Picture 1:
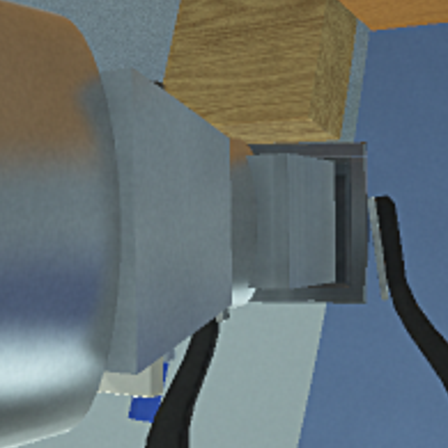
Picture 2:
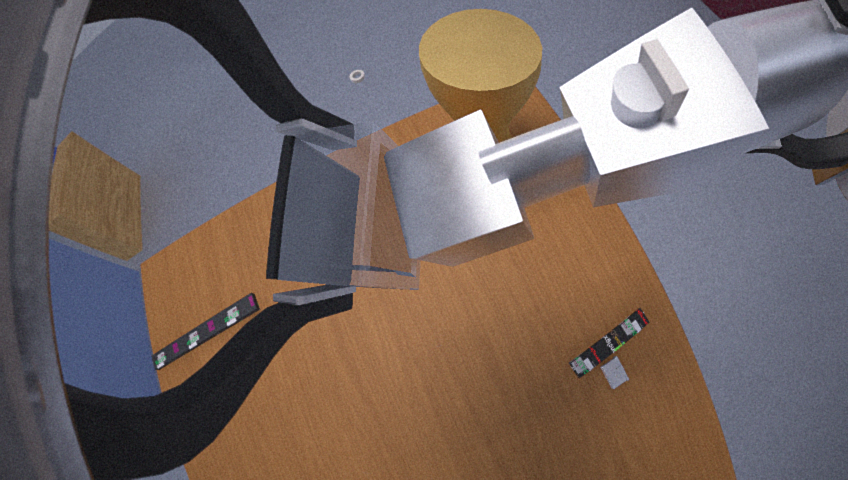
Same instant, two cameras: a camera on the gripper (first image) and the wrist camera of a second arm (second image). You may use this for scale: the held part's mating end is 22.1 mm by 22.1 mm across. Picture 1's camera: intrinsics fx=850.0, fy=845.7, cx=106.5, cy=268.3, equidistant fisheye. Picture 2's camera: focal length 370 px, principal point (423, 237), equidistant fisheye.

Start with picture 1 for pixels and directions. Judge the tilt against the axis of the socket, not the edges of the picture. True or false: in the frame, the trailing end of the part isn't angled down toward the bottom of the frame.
False
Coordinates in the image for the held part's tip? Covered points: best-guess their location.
(283, 222)
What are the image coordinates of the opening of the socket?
(286, 222)
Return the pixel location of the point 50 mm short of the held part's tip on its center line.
(128, 222)
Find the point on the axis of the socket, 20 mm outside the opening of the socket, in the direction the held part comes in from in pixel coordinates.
(274, 213)
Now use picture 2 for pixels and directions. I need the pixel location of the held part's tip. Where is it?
(417, 215)
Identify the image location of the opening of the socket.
(399, 217)
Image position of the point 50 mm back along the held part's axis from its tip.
(640, 131)
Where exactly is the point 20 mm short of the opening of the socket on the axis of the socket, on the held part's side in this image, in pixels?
(491, 216)
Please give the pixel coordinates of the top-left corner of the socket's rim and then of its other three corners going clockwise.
(382, 148), (420, 181), (414, 273), (372, 265)
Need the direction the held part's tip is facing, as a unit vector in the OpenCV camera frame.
[-0.89, 0.33, 0.32]
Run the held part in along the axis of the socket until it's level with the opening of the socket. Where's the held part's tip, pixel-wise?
(399, 216)
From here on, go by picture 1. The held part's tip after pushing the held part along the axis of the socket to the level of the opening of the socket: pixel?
(285, 223)
